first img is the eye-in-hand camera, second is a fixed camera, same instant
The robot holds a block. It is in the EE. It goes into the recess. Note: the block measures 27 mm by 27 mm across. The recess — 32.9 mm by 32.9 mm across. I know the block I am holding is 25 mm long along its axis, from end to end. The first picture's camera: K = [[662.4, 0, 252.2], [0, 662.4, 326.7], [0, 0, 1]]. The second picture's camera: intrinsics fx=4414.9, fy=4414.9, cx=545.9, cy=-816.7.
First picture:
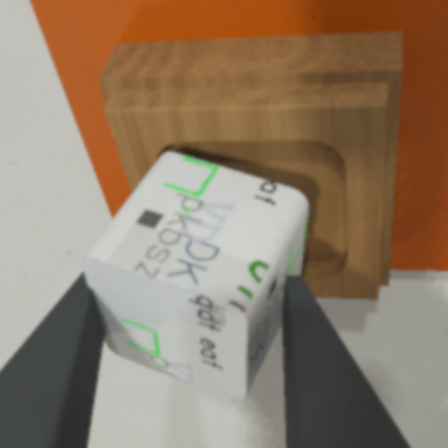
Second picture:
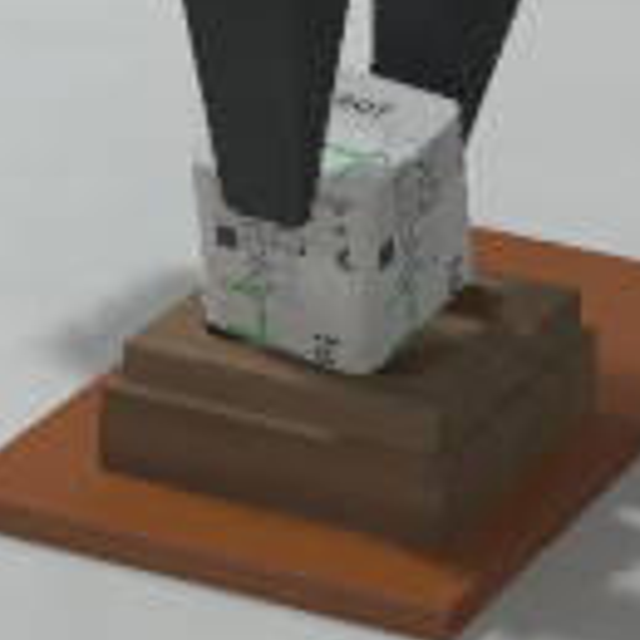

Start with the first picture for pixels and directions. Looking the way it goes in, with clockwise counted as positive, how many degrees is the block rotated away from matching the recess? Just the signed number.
+8.5
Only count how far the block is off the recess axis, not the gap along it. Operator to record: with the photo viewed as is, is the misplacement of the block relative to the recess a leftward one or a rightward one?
Leftward
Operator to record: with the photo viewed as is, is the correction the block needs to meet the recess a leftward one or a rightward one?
Rightward
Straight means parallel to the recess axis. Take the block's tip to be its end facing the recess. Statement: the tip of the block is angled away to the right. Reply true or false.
true
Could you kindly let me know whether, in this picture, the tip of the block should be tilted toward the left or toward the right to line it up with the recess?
The tip should be tilted toward the left.
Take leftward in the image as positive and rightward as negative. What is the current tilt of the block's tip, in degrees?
-14.2°
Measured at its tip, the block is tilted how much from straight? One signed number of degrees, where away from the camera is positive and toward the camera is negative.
-4.4°
